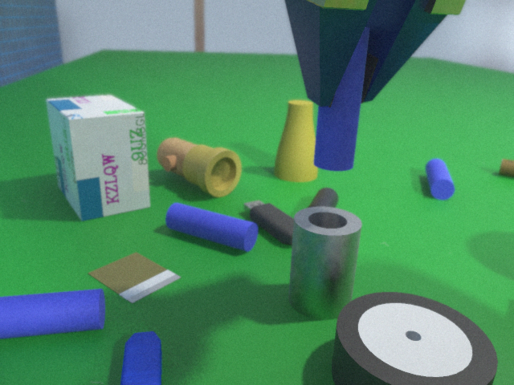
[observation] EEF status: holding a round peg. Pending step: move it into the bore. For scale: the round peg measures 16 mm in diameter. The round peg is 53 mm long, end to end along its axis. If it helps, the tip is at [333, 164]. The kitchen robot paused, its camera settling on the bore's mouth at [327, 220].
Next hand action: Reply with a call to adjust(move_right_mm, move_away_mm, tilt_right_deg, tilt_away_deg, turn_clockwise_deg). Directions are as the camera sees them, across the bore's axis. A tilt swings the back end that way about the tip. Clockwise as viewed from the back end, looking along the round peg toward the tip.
adjust(0.0, 0.0, 0, 0, 0)

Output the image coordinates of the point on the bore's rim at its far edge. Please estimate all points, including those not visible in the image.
[328, 212]

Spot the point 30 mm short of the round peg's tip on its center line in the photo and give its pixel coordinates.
[340, 89]

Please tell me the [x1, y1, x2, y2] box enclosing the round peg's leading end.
[313, 158, 353, 171]

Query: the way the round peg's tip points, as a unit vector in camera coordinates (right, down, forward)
[-0.03, 0.93, 0.37]

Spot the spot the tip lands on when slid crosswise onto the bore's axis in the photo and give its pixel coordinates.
[333, 164]

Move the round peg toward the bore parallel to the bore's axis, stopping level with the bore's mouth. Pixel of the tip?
[327, 220]
